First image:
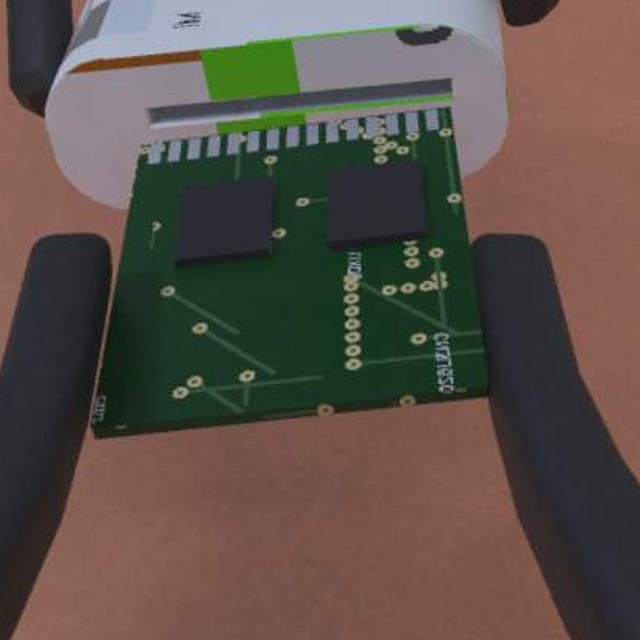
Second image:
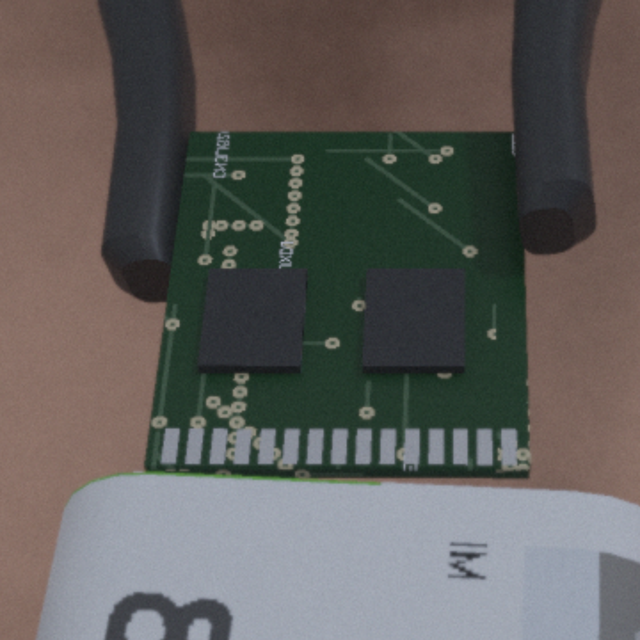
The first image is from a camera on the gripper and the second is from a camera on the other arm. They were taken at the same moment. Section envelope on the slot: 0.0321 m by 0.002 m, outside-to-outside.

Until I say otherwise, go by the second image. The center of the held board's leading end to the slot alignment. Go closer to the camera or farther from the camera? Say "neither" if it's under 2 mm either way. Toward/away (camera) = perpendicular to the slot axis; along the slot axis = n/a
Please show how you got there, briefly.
The second image: leading end at (337, 473), slot at (330, 531)
The first image: leading end at (295, 130), slot at (299, 103)
Let g be the gap along the axis, d the offset away from the second image's camera, and s the offset to the right in the second image
s ≈ 0.0 mm
In the second image it looks 4.8 mm out along the axis: 0.85 g - 0.52 d = 4.8
In the first image it looks 2.8 mm out along the axis: 0.52 g + 0.79 d + 0.32 s = 2.8
Solving: g = 5.6 mm, d = -0.1 mm
Final answer: neither

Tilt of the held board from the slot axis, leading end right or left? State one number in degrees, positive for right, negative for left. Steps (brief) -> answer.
Leading end at (337, 473)
30 mm back along its center line: (351, 211)
If it were straight, that would be at (367, 203)
The difference has a component of 15.1 px left
At about 10.86 px/mm, that's 15.1 / 10.86 = 1.4 mm
Its tail end leans asin(1.4 / 30) = 3° that way, so its leading end points right
Final answer: 3

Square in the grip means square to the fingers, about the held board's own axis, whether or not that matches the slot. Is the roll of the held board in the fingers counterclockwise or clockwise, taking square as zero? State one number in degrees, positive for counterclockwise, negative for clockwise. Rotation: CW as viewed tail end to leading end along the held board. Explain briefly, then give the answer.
Across its leading end, its midline runs from (145, 473) to (530, 474)
Square in the fingers, that would run from (152, 491) to (528, 456)
So it's rolled about 9° counterclockwise
Final answer: 9

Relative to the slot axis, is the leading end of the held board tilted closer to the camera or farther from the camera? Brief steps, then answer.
Leading end at (337, 473)
30 mm back along its center line: (351, 211)
If it were straight, that would be at (367, 203)
The difference has a component of 9.5 px farther from the camera
At about 7.5 px/mm, that's 9.5 / 7.5 = 1.3 mm
Its tail end leans asin(1.3 / 30) = 2° that way, so its leading end points closer to the camera
Final answer: closer
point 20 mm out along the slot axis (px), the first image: (285, 214)
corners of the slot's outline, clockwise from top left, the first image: (147, 109), (451, 80), (453, 96), (151, 125)
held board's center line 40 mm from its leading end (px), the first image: (289, 412)
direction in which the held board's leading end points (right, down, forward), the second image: [-0.01, 0.83, -0.56]
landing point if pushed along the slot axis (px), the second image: (330, 531)
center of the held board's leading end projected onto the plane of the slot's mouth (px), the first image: (299, 102)
